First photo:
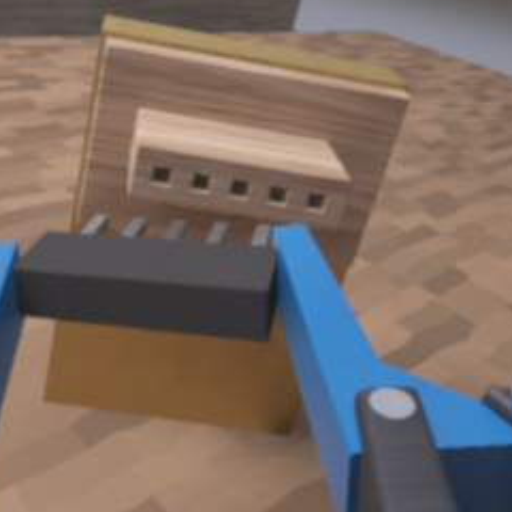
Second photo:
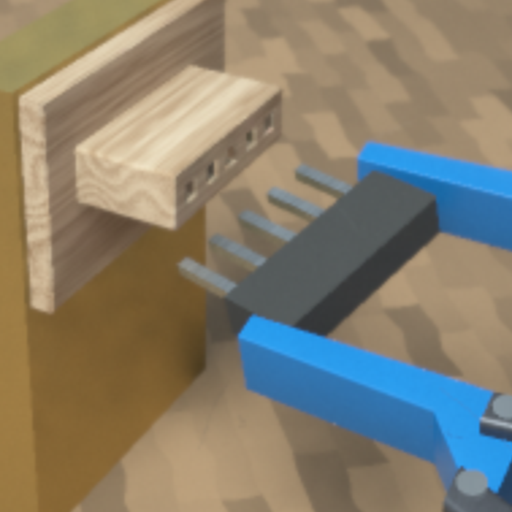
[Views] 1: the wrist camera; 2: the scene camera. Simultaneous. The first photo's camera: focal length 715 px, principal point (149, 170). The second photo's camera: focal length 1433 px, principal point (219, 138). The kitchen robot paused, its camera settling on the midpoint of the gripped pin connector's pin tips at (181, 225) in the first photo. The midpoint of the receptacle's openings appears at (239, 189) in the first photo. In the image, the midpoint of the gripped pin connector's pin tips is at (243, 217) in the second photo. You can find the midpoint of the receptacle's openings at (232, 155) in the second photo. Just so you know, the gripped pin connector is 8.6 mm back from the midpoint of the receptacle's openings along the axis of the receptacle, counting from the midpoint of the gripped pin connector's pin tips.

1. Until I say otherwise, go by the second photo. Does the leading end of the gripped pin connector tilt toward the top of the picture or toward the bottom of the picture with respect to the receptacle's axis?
up

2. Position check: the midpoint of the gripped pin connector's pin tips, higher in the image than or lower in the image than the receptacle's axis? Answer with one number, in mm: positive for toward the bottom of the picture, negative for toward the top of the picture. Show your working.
Leading end at (243, 217), receptacle at (232, 155)
Gap along the axis ≈ 8.6 mm
Pushed straight in, it lands at (203, 206)
Its miss has a component of 56.4 px toward the bottom of the picture
Scale that way ≈ 5.17 px/mm
Offset = 56.4 / 5.17 = 10.9 mm
Final answer: 10.9

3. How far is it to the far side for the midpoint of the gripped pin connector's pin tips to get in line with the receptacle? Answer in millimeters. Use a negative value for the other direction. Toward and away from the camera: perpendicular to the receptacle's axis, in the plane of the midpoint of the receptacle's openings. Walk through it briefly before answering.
The second photo: leading end at (243, 217), receptacle at (232, 155)
The first photo: leading end at (181, 225), receptacle at (239, 189)
Let g be the gap along the axis, d the offset away from the second photo's camera, and s the offset downward in the second photo
s ≈ 10.9 mm
In the second photo it looks 5.0 mm out along the axis: 0.91 g + 0.42 d - 0.01 s = 5.0
In the first photo it looks 3.7 mm out along the axis: 0.44 g + 0.77 d + 0.46 s = 3.7
Solving: g = 8.7 mm, d = -6.7 mm
Final answer: 6.7

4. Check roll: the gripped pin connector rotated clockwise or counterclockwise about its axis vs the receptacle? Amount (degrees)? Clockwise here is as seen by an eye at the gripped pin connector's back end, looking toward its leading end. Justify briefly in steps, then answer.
Across its leading end, its midline runs from (178, 269) to (303, 168)
Matched to the receptacle, that would run from (176, 250) to (304, 186)
So it's rolled about 14° counterclockwise
Final answer: counterclockwise, 14°

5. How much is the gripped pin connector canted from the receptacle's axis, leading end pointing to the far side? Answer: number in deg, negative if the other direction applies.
14

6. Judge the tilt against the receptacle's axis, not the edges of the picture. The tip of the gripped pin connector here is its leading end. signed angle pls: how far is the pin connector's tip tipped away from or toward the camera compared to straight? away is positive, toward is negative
+14°
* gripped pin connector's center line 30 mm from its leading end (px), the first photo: (135, 302)
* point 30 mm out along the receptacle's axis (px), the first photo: (261, 267)
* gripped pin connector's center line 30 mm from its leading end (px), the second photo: (365, 278)
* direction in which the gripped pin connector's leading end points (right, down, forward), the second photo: [-0.70, -0.32, 0.63]
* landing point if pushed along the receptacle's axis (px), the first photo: (179, 205)
